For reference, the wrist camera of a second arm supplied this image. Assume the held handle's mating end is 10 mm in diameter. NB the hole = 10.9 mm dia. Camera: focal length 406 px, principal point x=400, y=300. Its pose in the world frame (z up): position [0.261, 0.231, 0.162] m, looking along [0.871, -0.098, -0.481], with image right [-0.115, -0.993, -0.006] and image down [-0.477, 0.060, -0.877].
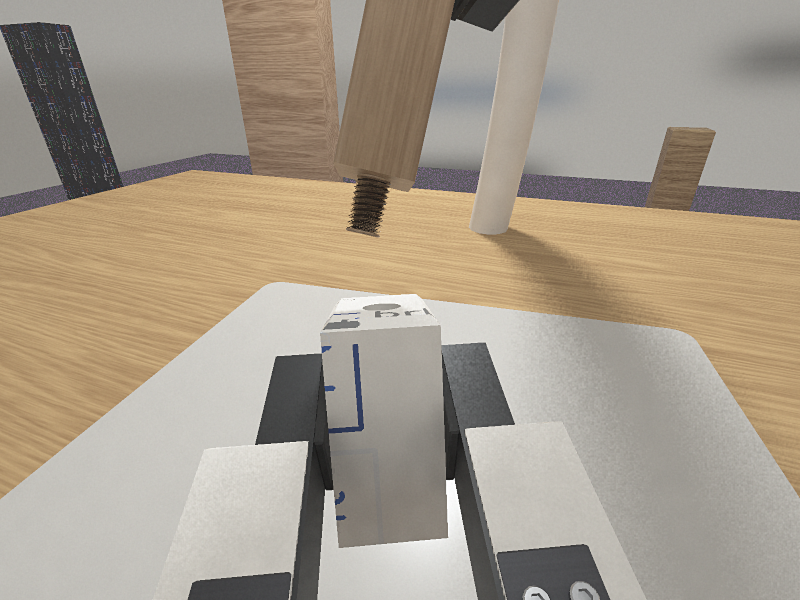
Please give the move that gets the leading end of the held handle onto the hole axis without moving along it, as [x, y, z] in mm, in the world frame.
[-1.9, -4.0, 0.7]

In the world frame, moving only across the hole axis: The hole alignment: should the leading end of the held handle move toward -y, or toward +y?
-y

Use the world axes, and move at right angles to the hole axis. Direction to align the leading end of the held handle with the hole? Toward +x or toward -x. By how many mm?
-x, 1.9 mm

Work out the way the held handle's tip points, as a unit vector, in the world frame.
[-0.34, 0.26, -0.90]

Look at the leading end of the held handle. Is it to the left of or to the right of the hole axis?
Left

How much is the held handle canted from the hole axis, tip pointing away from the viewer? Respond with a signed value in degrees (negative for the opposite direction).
-2

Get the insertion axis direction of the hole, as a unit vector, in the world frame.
[-0.33, -0.01, -0.94]

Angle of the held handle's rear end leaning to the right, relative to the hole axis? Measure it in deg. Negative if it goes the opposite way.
+16

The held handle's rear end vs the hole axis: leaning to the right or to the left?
Right
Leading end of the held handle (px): x=362, y=234
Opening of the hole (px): x=381, y=306
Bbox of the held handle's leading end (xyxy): [345, 230, 379, 237]
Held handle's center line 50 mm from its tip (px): x=402, y=46
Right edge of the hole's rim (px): x=400, y=305
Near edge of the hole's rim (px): x=382, y=310
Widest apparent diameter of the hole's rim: 38 px
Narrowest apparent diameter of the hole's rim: 7 px
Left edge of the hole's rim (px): x=362, y=308
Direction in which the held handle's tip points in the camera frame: [-0.22, 0.97, 0.12]
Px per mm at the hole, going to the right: 3.5
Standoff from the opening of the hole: 20.5 mm
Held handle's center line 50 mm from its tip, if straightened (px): x=349, y=37
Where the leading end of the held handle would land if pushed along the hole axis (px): x=367, y=306
